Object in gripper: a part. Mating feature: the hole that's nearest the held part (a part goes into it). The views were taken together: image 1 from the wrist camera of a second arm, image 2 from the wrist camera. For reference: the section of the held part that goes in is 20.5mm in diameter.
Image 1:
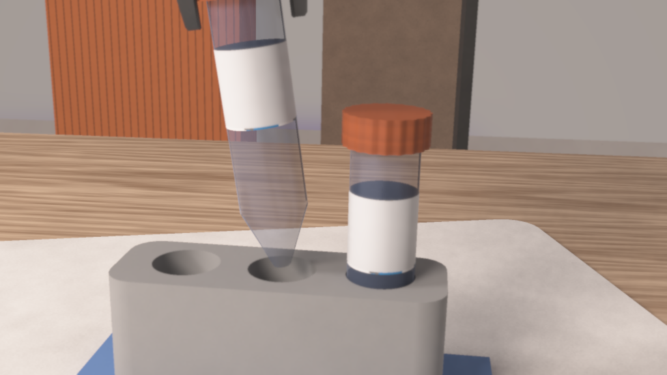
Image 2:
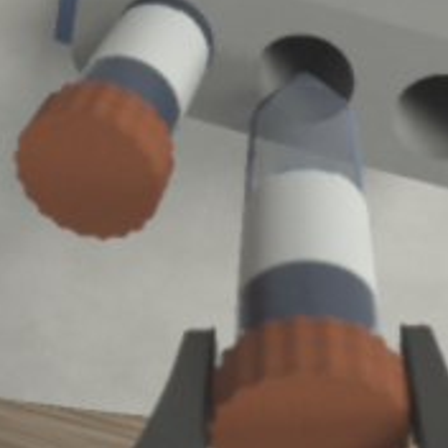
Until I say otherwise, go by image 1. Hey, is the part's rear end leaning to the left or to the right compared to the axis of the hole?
Left

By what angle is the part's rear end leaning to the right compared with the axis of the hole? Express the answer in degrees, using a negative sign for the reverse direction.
-8
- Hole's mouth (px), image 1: (282, 268)
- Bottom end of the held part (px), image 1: (282, 264)
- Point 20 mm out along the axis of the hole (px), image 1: (282, 206)
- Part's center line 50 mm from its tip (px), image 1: (259, 104)
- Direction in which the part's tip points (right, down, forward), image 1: [0.12, 0.95, 0.29]
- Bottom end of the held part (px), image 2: (302, 83)
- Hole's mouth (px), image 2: (303, 79)
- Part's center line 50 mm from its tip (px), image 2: (305, 238)
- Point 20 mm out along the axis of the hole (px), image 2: (290, 131)
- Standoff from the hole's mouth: 1.5 mm
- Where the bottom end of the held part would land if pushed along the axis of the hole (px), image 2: (303, 79)
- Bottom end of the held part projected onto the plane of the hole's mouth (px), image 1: (282, 268)
